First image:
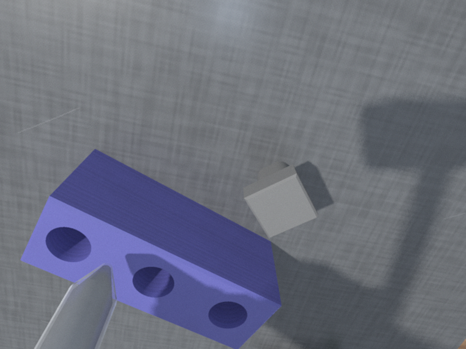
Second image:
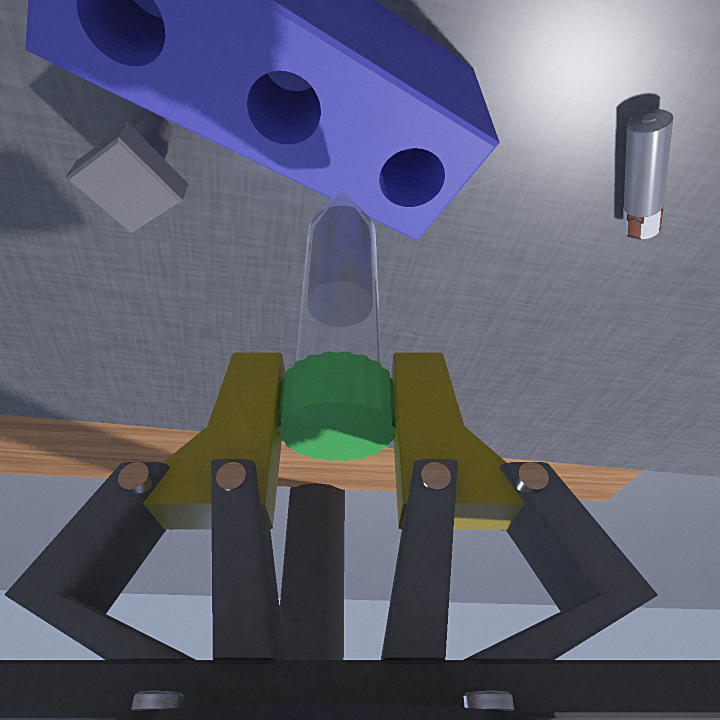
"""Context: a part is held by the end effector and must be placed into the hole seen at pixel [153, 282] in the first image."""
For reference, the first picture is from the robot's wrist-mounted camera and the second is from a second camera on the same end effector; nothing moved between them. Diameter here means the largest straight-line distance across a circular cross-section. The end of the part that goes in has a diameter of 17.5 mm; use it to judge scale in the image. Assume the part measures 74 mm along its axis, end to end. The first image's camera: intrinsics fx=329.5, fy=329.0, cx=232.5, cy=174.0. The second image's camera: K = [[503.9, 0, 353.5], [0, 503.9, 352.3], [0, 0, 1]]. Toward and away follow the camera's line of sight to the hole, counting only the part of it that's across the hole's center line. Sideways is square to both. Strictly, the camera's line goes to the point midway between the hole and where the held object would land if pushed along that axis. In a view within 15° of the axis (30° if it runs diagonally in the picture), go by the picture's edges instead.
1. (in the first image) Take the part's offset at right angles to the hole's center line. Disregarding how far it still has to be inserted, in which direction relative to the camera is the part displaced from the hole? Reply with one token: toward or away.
toward
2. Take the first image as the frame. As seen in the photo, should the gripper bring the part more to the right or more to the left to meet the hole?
It should bring it more to the right.
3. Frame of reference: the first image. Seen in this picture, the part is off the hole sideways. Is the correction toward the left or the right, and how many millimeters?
Toward the right, 21 mm
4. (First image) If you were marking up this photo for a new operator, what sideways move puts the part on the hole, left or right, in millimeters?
Right, 21 mm
